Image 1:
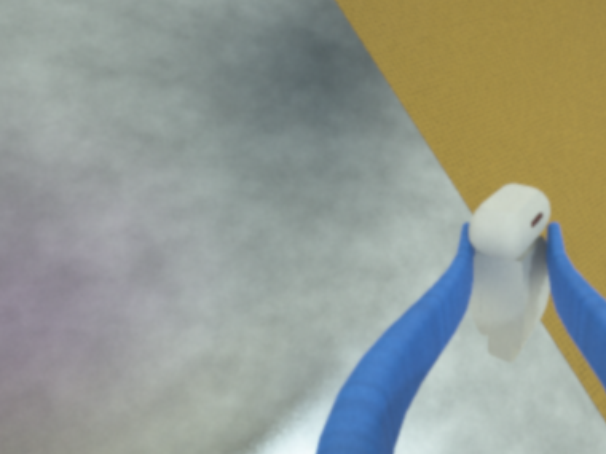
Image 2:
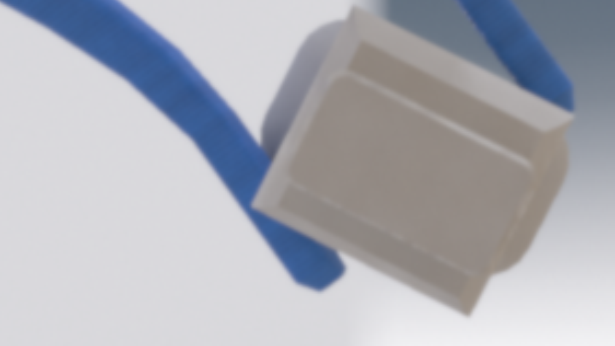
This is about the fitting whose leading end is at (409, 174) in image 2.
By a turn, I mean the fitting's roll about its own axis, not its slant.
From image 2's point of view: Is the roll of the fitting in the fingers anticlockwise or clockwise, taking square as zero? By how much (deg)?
27° anticlockwise
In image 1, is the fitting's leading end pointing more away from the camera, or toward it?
Away
